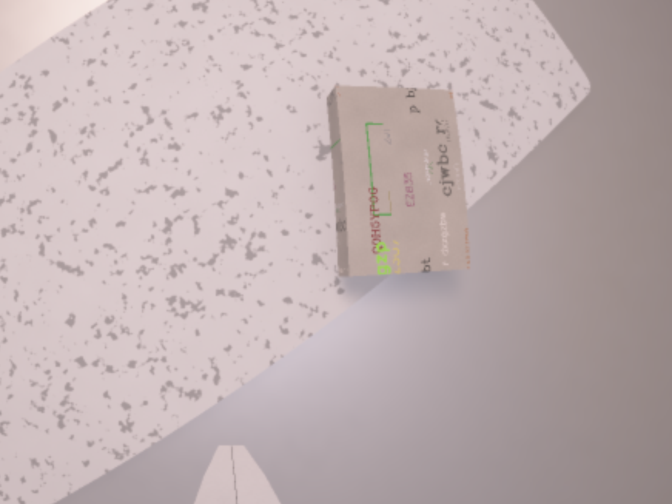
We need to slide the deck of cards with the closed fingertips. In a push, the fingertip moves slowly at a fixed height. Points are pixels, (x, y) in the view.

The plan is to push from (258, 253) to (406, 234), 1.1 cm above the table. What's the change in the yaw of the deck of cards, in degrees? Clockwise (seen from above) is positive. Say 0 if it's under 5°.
-31

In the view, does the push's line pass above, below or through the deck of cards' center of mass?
Below it

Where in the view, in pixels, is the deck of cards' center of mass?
(399, 180)

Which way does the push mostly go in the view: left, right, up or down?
right
